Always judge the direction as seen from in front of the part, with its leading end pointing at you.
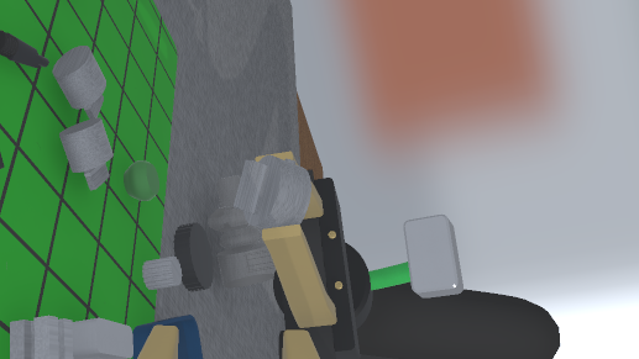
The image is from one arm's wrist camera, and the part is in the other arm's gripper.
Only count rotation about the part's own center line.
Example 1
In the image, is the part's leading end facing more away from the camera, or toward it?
Toward

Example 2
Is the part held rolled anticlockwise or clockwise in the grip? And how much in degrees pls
26° clockwise
